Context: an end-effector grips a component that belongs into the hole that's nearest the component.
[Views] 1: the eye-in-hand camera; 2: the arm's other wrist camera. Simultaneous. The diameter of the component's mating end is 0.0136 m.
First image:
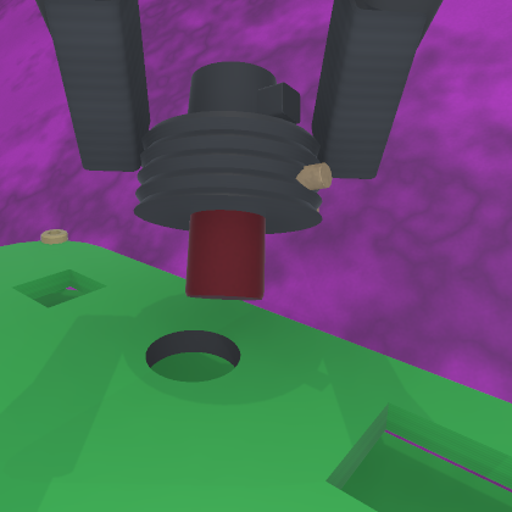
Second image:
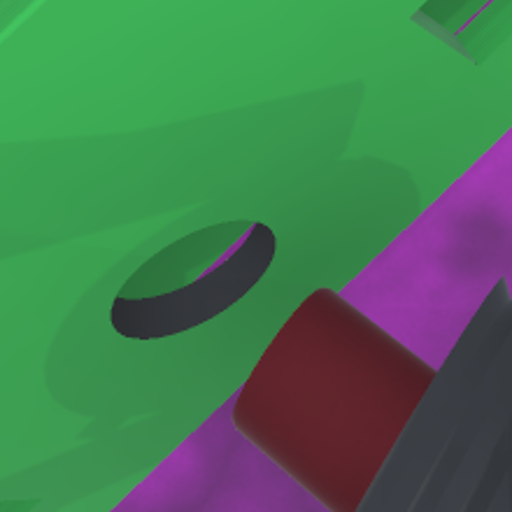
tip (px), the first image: (224, 297)
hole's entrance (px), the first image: (193, 353)
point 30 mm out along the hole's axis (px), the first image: (197, 170)
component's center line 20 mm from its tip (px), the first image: (229, 185)
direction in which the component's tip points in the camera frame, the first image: [-0.04, 0.95, -0.29]
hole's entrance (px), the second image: (196, 280)
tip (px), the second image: (280, 352)
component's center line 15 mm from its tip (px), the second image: (413, 461)
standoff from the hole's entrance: 0.0068 m
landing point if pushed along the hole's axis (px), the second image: (253, 288)
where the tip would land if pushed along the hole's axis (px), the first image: (223, 334)
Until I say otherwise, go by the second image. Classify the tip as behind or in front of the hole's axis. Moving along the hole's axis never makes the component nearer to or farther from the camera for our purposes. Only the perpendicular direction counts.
behind
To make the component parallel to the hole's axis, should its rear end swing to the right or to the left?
left
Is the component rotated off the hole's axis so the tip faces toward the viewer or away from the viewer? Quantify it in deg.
11.5° toward
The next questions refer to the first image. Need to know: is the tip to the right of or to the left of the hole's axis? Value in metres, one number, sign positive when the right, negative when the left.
0.0049
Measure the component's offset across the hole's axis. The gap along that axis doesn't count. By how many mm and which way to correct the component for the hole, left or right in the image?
4.9 mm left
